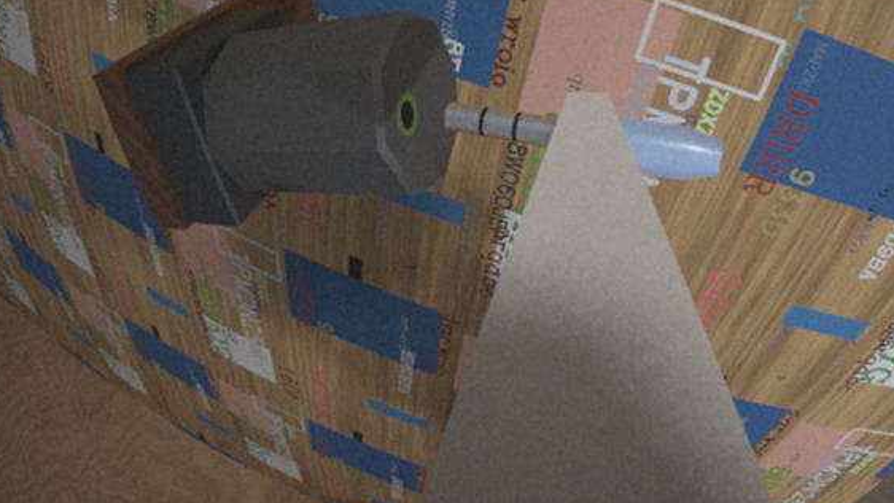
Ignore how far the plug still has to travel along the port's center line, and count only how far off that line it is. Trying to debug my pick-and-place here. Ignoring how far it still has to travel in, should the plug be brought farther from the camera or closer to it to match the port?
Farther

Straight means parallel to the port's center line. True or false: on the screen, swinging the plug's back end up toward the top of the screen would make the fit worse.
False

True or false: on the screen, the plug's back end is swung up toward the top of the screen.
False

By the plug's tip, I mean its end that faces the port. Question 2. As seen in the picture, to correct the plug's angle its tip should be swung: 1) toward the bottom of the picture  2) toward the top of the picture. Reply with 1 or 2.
1
